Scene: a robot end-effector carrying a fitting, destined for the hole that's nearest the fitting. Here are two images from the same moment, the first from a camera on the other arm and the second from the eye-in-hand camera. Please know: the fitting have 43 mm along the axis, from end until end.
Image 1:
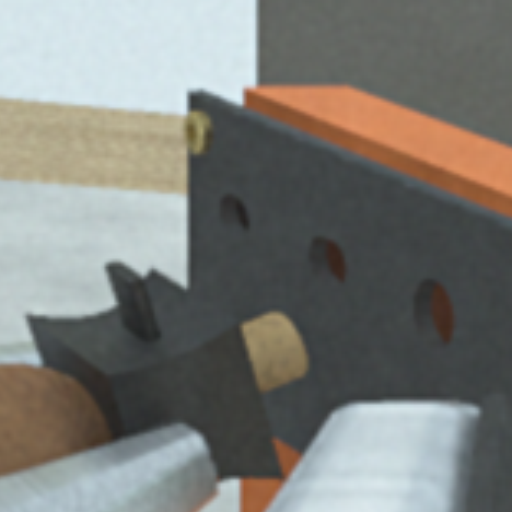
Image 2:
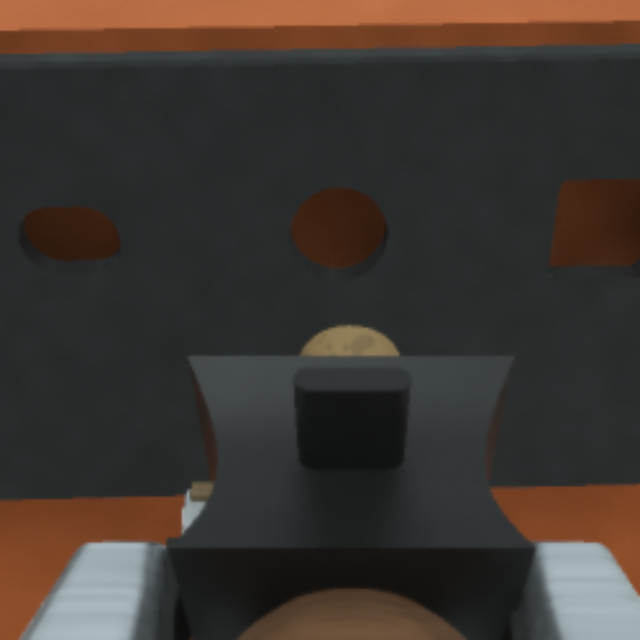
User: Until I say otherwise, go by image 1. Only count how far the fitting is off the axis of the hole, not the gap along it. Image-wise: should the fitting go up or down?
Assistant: Up
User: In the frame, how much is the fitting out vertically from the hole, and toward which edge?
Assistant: 1 mm, toward the bottom edge
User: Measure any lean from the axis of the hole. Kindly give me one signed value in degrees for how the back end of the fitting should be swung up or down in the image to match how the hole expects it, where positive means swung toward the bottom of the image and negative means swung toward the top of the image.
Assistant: -14.2°
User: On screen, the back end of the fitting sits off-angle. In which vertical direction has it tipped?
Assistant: Down
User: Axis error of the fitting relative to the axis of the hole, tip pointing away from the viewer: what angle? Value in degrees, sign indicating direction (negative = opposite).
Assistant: -7.8
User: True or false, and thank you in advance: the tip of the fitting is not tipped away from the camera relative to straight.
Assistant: True
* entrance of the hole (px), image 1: (433, 314)
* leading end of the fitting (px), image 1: (289, 343)
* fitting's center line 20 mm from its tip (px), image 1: (138, 405)
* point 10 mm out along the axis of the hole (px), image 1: (368, 323)
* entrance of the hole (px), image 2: (339, 235)
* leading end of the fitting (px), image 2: (349, 360)
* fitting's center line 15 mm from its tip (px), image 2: (350, 506)
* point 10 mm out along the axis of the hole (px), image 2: (342, 283)
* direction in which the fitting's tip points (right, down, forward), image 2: [0.00, -0.86, 0.51]
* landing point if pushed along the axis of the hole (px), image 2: (341, 247)
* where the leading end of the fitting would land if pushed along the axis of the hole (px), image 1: (433, 323)
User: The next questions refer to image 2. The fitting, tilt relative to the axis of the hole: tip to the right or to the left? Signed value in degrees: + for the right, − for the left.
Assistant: +2.9
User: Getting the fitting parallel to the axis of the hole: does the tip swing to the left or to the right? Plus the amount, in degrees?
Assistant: left, 2.9 deg
